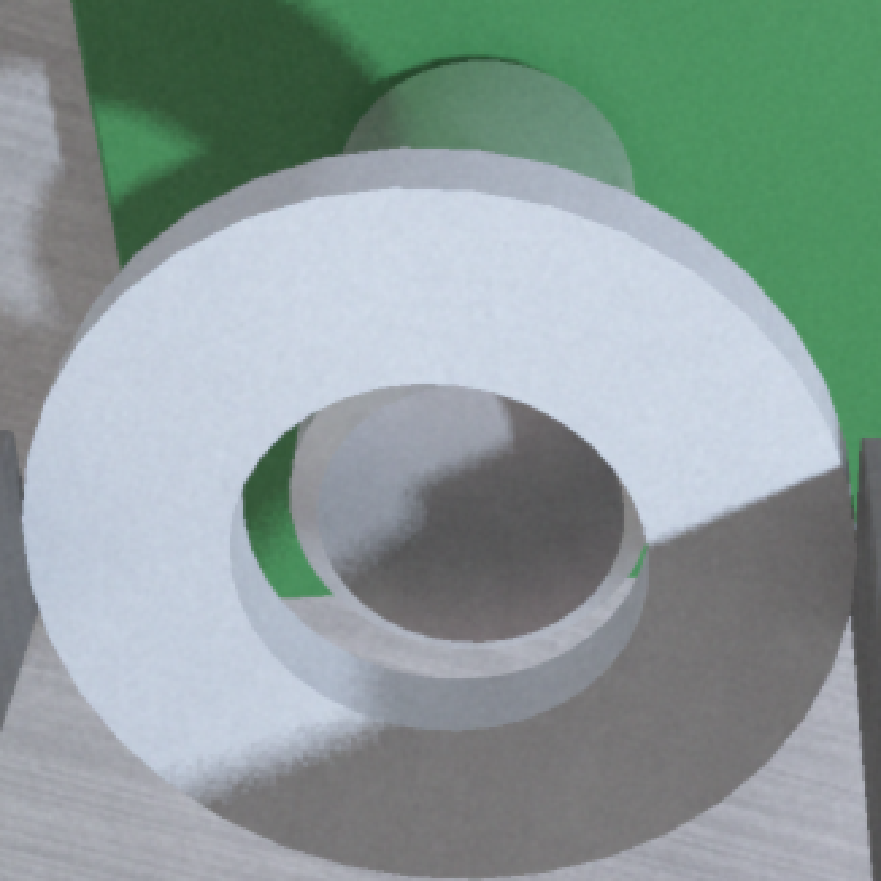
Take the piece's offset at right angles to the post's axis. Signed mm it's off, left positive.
1.5 mm
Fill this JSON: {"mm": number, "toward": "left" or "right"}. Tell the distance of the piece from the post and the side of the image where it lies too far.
{"mm": 1.5, "toward": "left"}
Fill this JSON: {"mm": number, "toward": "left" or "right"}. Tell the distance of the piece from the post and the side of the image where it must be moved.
{"mm": 1.5, "toward": "right"}
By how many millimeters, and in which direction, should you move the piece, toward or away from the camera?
7.6 mm away from the camera
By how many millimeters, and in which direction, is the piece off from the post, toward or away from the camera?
7.6 mm toward the camera
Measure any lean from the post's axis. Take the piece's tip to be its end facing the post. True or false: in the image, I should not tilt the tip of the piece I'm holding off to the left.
False
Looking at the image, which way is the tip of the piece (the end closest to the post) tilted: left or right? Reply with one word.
right
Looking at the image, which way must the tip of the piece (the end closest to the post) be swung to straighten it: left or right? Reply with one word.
left
